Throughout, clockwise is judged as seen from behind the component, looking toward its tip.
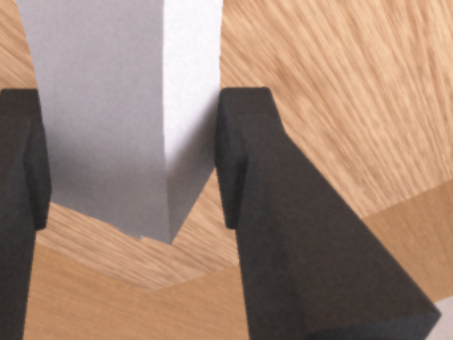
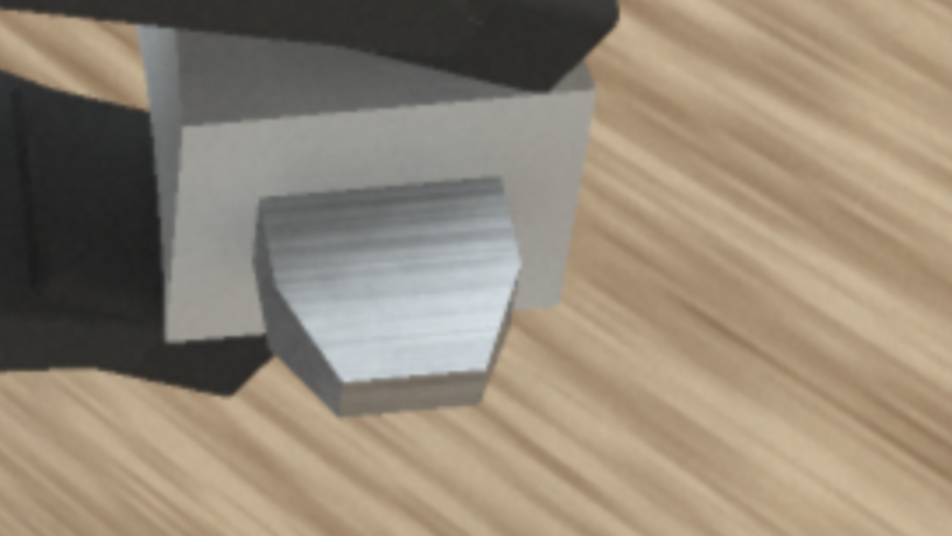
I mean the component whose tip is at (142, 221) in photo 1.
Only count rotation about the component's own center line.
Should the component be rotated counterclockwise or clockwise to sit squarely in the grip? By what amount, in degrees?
counterclockwise, 27 degrees
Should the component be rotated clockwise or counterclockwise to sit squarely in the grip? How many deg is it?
counterclockwise, 27 degrees
